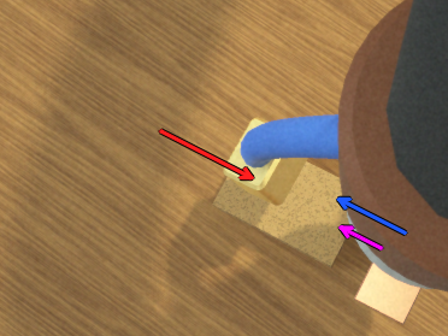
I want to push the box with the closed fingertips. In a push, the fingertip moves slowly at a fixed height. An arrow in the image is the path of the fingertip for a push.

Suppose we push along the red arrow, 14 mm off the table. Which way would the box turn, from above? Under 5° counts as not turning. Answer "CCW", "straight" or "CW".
straight
